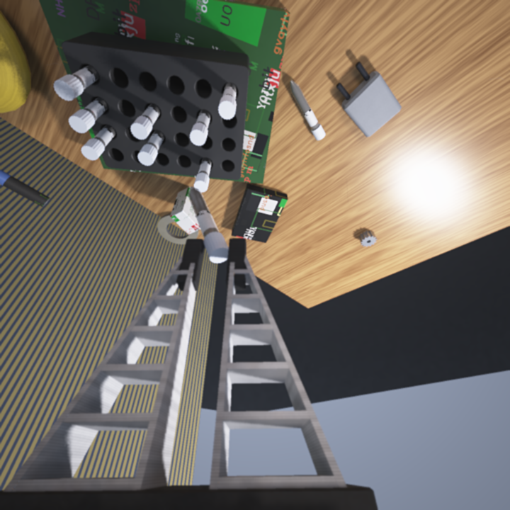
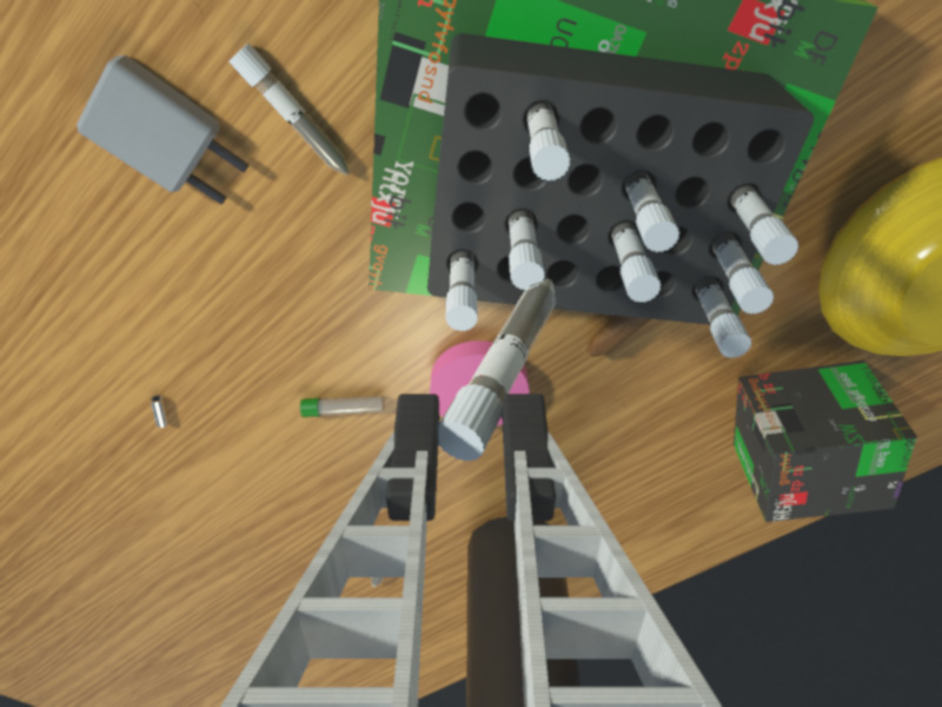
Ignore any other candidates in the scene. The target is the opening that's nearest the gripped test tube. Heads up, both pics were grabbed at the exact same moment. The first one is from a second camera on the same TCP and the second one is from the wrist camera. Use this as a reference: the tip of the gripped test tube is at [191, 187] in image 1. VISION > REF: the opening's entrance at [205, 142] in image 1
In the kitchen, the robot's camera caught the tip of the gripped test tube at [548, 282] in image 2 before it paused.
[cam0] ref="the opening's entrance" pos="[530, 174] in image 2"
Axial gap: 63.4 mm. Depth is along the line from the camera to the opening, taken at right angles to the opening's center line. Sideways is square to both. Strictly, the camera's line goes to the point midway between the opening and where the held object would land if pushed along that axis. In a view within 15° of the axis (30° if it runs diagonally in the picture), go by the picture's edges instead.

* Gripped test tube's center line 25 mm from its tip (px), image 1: [201, 211]
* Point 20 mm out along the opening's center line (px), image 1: [201, 154]
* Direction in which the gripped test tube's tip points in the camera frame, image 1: [-0.38, -0.70, 0.61]
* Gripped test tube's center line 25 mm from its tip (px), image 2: [516, 338]
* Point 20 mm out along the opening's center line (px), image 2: [535, 201]
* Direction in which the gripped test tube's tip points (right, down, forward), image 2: [0.37, -0.58, 0.72]
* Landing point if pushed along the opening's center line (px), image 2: [531, 176]
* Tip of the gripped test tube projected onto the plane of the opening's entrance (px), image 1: [204, 141]
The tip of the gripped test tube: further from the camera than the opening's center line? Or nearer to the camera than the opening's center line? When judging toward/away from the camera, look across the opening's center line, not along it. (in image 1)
Nearer
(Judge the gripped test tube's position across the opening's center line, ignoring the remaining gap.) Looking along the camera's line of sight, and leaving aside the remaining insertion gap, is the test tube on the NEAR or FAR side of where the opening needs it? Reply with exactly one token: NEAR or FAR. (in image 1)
NEAR
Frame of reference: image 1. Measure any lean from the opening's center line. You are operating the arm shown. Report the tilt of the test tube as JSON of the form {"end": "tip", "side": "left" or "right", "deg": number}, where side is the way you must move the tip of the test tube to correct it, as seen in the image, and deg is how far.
{"end": "tip", "side": "right", "deg": 20}
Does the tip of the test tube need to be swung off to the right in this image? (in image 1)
Yes.
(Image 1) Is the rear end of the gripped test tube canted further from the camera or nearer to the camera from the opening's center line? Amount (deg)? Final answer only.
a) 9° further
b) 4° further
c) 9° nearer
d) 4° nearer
c
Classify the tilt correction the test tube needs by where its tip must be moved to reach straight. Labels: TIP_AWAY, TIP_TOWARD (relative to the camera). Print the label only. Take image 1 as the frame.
TIP_TOWARD
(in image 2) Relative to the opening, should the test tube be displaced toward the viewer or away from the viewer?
Toward the viewer
